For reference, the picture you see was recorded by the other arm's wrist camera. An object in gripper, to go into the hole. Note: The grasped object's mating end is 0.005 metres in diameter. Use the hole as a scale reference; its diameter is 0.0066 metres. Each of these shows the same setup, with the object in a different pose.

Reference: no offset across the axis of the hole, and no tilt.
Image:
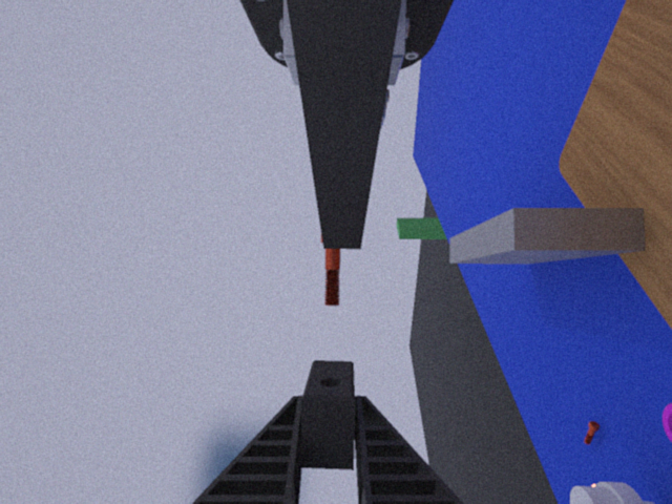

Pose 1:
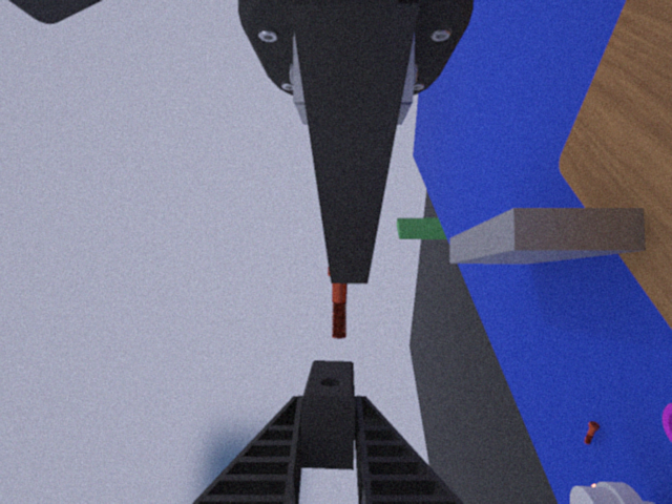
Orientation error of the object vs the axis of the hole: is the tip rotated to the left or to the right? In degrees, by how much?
0°

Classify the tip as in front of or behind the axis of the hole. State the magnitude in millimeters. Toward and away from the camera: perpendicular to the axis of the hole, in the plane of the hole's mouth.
In front, 0.1 mm
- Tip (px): (339, 337)

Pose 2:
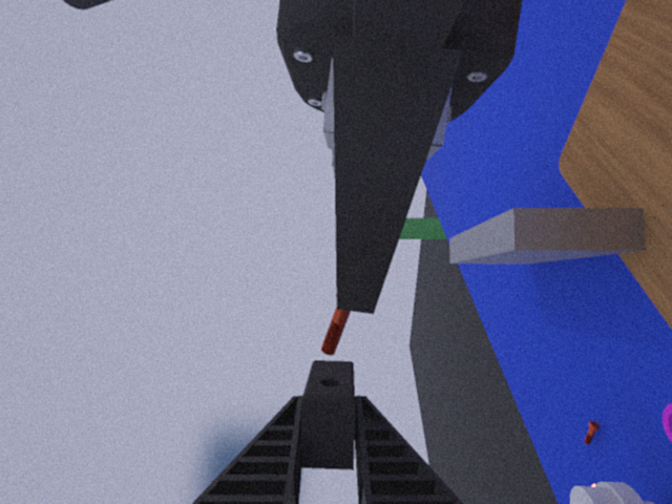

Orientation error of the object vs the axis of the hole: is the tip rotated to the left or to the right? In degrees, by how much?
Left, 18°

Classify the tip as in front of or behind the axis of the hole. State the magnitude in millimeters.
Behind, 3.5 mm
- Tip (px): (327, 351)

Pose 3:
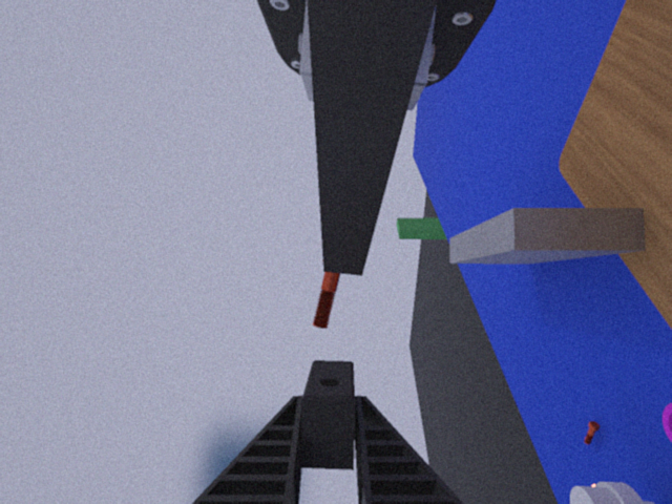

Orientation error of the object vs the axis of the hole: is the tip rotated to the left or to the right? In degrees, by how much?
Left, 13°

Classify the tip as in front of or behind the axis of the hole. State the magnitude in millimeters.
In front, 4.9 mm
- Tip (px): (319, 326)

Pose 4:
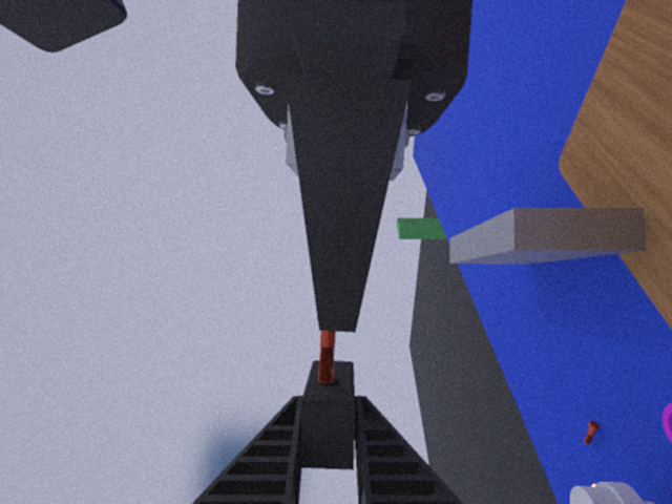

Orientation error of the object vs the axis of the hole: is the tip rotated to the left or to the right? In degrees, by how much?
Left, 2°

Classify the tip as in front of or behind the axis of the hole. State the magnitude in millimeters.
In front, 0.2 mm
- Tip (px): (325, 381)

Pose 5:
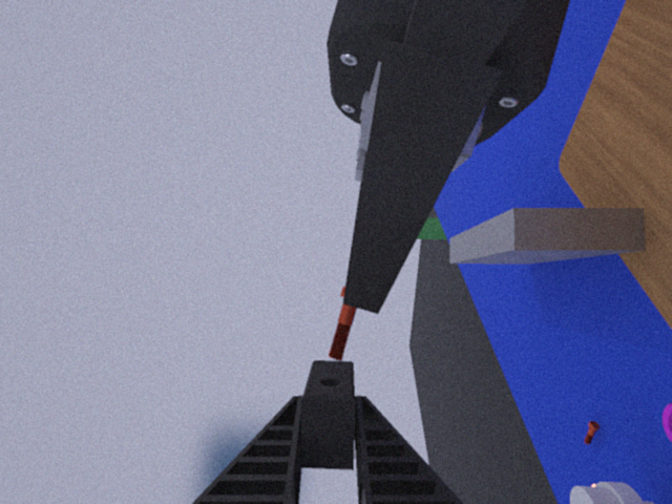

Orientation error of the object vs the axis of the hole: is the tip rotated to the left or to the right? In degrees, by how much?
Left, 15°

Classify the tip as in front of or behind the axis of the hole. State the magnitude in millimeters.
Behind, 0.3 mm
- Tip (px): (335, 357)

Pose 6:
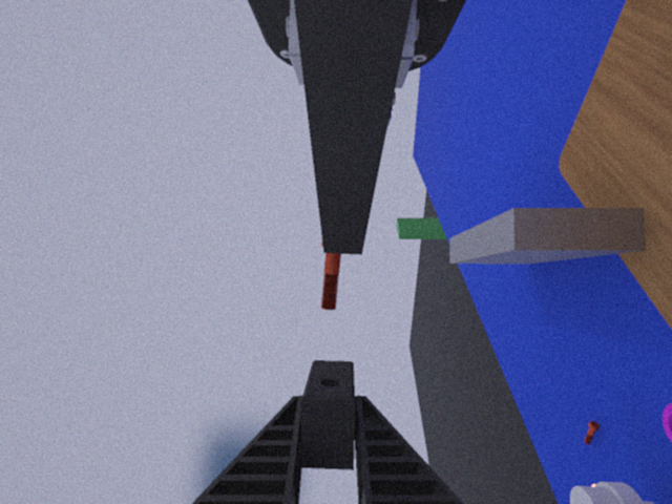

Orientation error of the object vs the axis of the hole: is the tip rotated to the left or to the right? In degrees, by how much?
Left, 4°

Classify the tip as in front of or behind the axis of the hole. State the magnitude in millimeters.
In front, 0.6 mm
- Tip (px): (328, 308)

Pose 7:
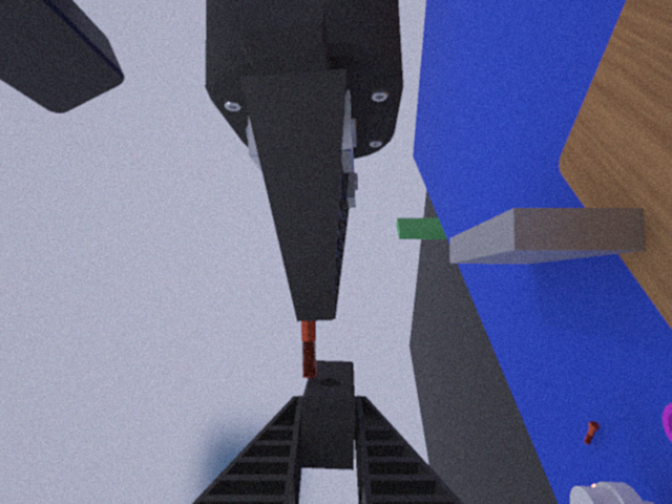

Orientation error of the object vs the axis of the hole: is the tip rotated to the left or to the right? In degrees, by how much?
Right, 2°

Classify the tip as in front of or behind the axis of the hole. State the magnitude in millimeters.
Behind, 1.0 mm
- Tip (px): (309, 376)
